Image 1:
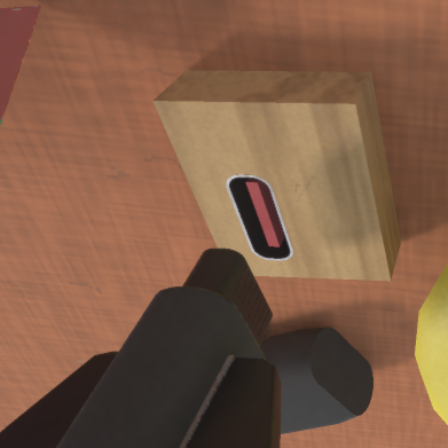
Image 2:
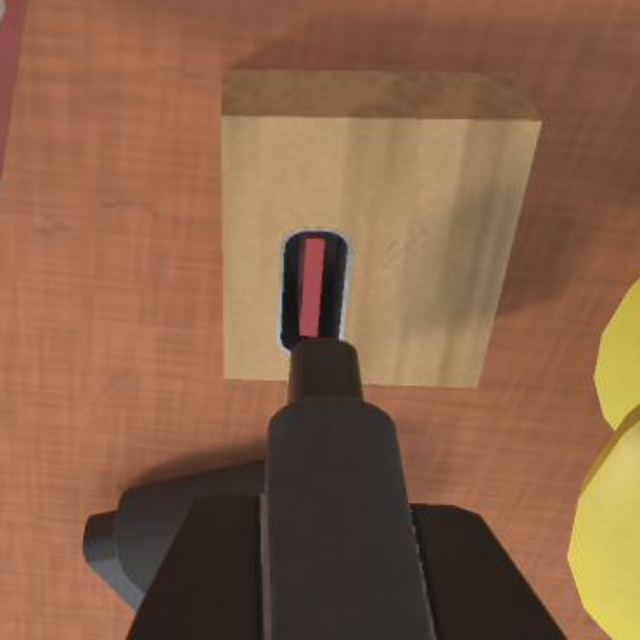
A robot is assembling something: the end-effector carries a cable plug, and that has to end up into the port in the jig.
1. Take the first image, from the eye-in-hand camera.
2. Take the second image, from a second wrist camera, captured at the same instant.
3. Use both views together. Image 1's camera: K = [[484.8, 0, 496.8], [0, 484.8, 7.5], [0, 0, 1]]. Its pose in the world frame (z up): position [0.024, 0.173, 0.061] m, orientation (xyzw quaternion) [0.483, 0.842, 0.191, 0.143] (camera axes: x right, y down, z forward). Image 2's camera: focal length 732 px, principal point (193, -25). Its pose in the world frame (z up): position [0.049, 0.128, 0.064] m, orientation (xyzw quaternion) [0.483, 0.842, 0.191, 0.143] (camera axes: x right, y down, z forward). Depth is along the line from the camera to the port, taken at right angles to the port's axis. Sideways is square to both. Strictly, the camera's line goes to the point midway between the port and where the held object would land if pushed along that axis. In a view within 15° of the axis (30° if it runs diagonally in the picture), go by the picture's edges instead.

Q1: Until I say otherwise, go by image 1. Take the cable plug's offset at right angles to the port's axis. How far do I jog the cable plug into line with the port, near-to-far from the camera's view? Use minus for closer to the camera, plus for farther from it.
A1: -3.2 mm

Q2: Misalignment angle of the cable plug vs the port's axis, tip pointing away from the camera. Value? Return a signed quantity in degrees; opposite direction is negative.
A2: -3.1

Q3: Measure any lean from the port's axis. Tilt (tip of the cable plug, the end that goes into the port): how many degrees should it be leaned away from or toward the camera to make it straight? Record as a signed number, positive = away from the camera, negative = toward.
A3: 3.1°

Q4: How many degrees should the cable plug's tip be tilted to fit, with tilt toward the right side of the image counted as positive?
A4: 1.8°

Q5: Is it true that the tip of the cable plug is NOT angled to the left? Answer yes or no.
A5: no
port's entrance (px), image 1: (261, 219)
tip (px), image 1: (240, 285)
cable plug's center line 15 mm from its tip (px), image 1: (179, 403)
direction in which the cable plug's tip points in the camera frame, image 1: [0.06, -0.51, 0.86]
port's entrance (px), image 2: (312, 295)
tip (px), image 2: (319, 394)
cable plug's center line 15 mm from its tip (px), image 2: (335, 573)
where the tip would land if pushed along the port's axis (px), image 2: (311, 319)
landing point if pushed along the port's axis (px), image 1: (267, 235)
